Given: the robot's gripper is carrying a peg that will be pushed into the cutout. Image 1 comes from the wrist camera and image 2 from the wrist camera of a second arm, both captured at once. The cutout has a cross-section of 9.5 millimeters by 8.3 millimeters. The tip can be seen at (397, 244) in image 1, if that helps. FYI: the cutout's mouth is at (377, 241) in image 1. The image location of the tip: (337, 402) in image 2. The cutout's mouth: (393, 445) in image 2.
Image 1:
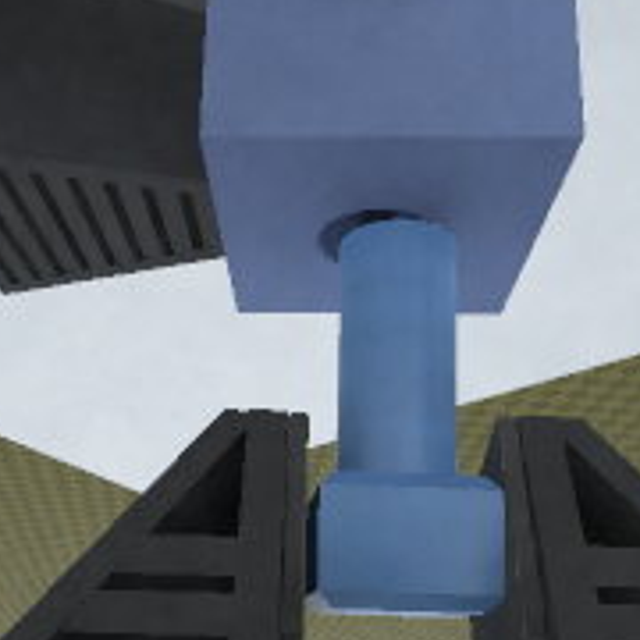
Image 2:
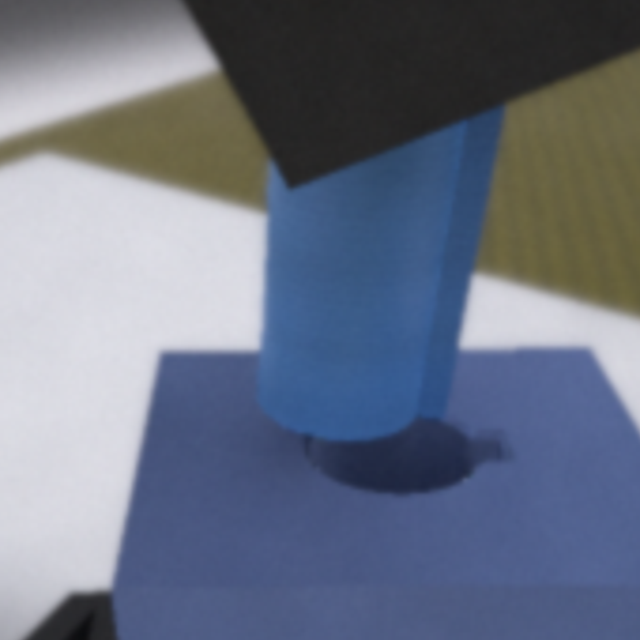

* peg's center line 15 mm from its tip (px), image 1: (396, 459)

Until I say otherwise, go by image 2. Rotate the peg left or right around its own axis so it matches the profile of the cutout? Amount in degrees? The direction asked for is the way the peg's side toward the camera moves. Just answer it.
6° right
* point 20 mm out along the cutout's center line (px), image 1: (377, 514)

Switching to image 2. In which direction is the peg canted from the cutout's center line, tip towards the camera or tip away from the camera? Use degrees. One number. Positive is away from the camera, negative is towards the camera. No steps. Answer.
0
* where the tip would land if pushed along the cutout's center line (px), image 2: (335, 433)
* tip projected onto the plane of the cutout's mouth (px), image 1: (397, 221)
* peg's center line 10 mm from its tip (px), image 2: (361, 184)

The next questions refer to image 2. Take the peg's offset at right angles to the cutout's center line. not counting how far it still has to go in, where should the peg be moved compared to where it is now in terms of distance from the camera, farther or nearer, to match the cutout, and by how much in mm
nearer, 0.9 mm

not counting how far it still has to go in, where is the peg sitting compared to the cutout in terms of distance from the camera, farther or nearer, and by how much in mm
farther, 0.9 mm
